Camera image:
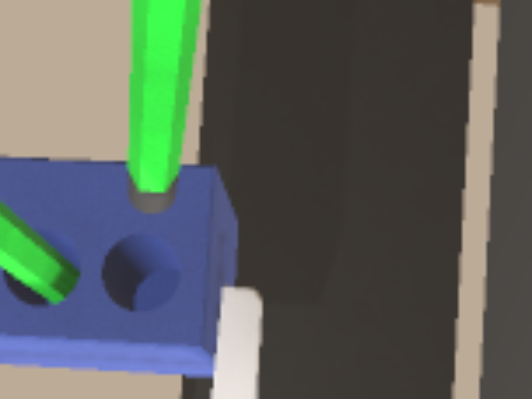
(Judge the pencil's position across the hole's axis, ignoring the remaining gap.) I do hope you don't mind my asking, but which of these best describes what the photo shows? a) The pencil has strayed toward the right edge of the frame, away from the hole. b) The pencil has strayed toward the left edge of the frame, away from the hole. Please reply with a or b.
a
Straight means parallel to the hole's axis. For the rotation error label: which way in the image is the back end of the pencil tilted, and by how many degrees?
Right, 8°
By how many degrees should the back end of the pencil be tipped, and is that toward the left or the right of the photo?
8°, toward the left.
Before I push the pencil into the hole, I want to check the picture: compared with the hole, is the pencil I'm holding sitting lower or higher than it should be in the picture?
higher
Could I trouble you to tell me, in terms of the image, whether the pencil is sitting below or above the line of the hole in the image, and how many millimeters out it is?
Above, 9.0 mm
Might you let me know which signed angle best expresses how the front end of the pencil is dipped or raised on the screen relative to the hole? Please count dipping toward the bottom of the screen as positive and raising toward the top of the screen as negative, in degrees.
+4°
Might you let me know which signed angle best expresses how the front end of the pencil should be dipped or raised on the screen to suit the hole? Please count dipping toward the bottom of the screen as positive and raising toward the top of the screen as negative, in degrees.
-4°
